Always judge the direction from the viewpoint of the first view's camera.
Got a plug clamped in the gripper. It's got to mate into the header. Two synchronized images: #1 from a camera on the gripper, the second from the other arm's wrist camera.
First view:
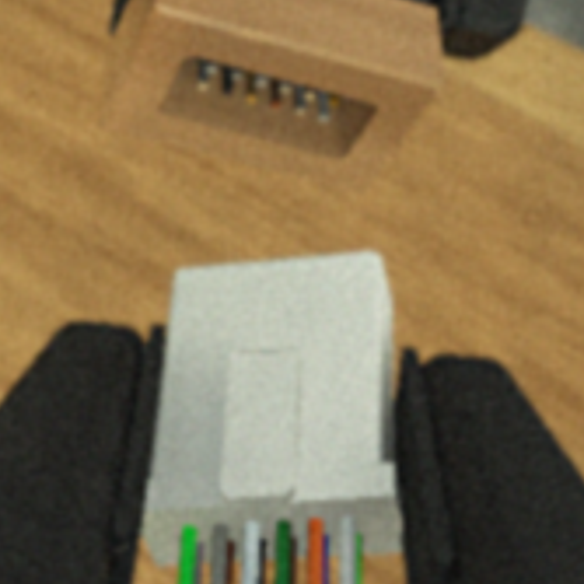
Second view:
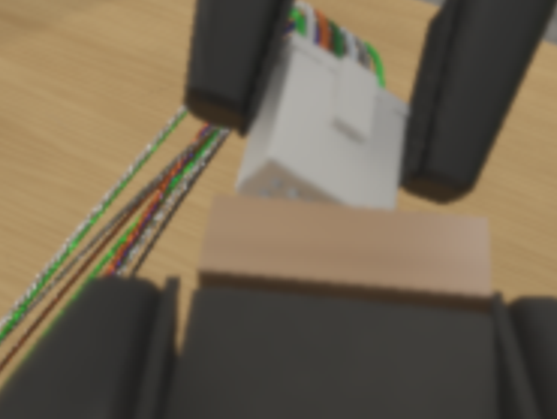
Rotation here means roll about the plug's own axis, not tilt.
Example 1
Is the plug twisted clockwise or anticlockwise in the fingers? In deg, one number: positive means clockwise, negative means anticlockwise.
-17

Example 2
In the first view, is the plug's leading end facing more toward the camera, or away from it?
away

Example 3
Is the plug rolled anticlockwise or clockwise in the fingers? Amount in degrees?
anticlockwise, 17 deg
